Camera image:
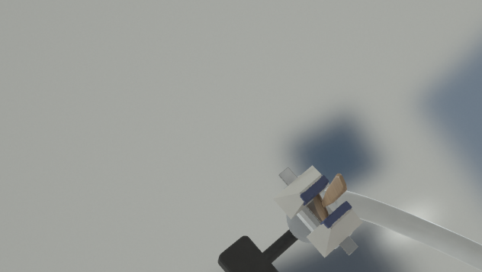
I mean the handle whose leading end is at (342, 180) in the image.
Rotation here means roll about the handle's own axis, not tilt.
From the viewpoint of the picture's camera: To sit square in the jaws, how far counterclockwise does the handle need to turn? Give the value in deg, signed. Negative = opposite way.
18
